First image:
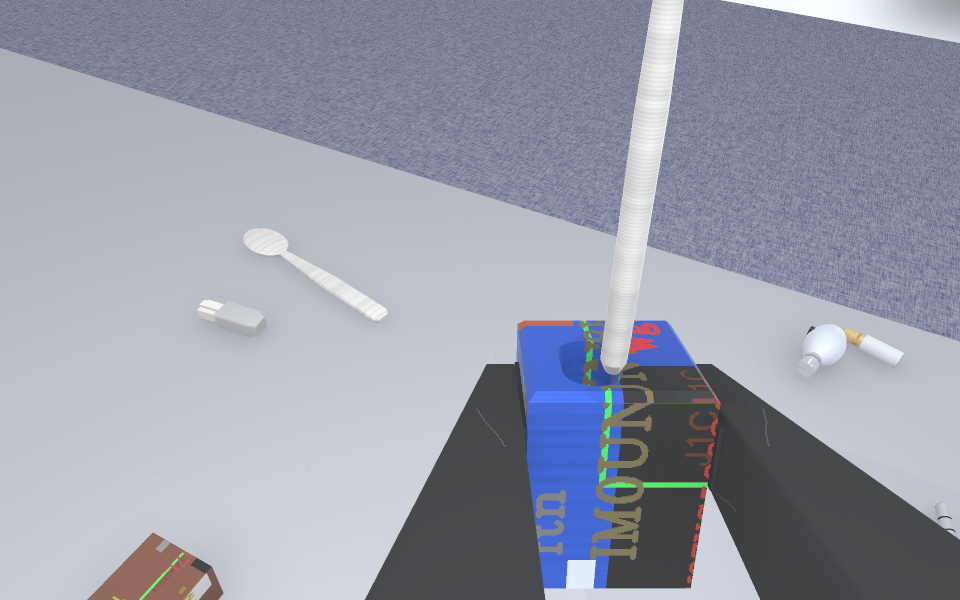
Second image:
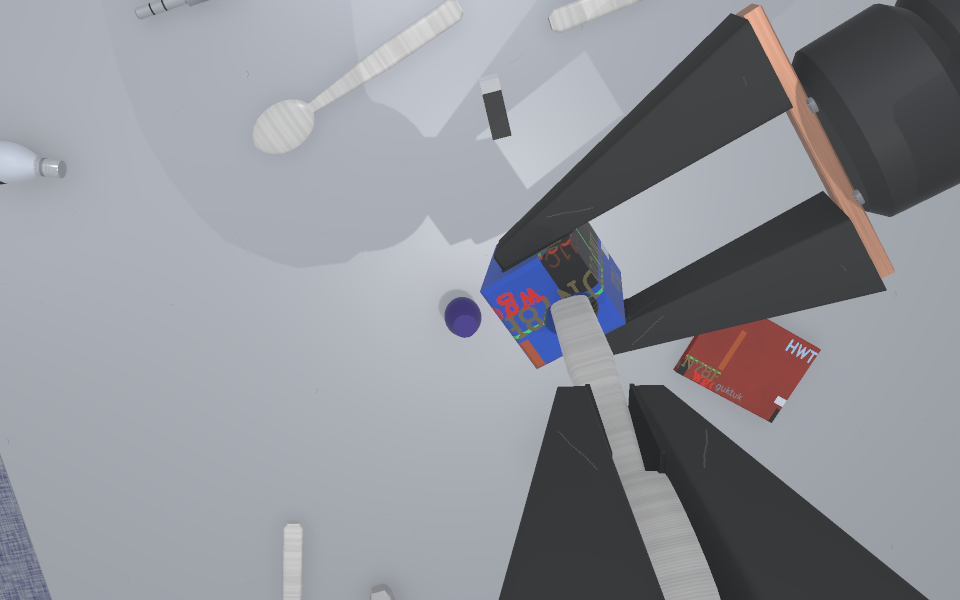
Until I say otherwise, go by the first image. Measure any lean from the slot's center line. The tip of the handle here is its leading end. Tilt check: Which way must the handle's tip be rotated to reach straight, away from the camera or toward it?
The tip must be rotated 10.0° toward the camera.
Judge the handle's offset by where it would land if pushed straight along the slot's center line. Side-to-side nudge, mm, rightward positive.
-5.2 mm
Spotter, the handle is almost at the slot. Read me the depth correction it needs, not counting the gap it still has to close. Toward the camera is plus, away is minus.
-1.1 mm
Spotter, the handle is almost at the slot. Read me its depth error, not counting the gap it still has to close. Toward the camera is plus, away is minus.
+1.1 mm
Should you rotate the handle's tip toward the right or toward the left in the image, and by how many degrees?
Toward the right, 2.6°
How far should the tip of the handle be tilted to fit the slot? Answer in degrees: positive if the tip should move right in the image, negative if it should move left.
+2.6°
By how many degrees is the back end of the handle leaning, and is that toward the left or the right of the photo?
2.6°, toward the right.
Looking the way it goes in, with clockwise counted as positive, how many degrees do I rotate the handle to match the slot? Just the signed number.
-16.6
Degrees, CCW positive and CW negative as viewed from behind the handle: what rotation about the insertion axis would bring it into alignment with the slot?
16.6°
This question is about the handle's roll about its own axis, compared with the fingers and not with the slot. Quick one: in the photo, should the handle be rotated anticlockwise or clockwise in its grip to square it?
It should be rotated clockwise in its grip.
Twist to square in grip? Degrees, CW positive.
+17.0°
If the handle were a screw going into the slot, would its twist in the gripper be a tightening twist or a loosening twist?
It would be a loosening twist of 17.0 degrees.
